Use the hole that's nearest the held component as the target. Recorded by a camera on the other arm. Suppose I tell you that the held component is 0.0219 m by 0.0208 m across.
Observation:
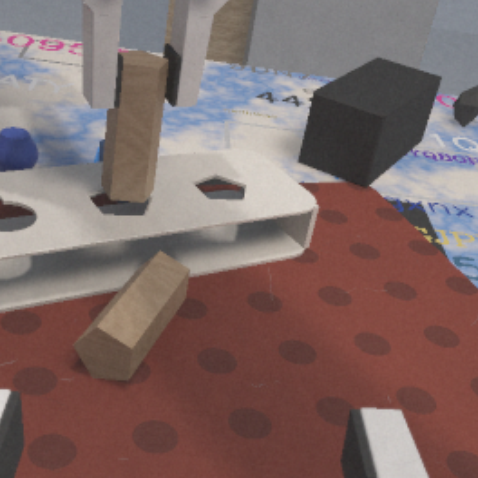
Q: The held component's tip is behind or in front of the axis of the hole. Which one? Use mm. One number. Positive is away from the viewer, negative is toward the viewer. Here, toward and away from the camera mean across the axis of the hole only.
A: 4.1

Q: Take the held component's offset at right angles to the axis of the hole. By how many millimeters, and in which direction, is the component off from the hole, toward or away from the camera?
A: 4.1 mm away from the camera

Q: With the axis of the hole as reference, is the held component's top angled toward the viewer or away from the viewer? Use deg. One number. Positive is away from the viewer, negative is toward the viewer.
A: 2

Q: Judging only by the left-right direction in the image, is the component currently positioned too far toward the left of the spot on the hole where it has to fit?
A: No
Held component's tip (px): [127, 191]
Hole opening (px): [120, 200]
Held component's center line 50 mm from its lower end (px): [139, 71]
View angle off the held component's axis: 65°
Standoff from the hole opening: 2.6 mm
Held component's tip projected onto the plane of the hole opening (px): [126, 196]
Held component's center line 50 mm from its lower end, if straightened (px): [139, 73]
